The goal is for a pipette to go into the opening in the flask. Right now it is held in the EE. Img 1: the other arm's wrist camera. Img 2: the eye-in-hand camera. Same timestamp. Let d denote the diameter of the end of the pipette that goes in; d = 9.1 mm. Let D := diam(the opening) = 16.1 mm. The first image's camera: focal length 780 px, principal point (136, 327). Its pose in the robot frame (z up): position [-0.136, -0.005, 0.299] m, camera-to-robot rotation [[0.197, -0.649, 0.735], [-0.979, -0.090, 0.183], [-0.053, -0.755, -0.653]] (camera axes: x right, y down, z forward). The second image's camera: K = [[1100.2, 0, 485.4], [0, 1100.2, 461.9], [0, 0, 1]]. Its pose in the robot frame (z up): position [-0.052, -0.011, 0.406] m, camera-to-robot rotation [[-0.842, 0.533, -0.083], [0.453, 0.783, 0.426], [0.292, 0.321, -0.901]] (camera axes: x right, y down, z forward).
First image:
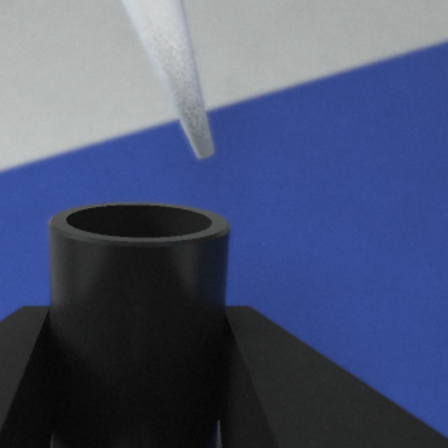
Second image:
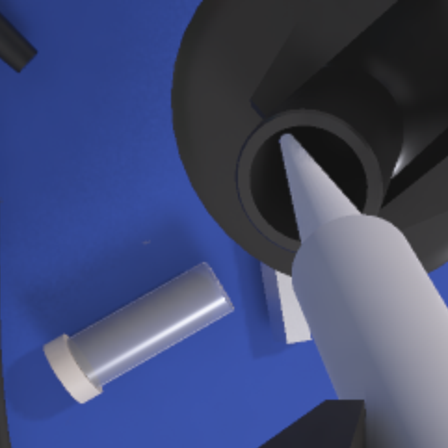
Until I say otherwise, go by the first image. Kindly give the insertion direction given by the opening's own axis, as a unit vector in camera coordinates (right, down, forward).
[-0.02, 0.93, 0.35]
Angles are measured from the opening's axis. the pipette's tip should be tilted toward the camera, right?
yes
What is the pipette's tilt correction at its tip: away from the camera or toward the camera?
The tip needs 11° toward the camera.
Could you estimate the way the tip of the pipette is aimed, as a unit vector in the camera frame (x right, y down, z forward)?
[0.35, 0.81, 0.47]
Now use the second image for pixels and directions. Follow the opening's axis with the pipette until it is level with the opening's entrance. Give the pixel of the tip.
(297, 127)
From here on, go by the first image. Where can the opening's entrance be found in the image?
(139, 219)
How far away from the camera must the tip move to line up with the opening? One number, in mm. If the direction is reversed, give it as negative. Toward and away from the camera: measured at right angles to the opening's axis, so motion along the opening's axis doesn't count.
4
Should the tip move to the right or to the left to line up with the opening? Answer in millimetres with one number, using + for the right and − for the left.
-7
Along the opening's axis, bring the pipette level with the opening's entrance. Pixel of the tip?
(202, 230)
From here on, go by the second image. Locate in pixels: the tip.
(287, 140)
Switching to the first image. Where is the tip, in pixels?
(205, 154)
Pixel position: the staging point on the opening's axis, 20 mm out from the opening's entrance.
(143, 25)
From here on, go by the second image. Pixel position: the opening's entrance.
(308, 185)
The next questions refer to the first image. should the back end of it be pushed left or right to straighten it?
right
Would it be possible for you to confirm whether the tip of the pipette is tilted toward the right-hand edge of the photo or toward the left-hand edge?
It is tilted toward the right-hand edge.
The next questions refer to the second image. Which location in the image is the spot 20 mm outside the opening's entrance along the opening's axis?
(281, 230)
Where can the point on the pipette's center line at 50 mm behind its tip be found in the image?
(396, 358)
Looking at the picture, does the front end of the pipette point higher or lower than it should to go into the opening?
higher
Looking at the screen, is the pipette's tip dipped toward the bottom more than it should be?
No
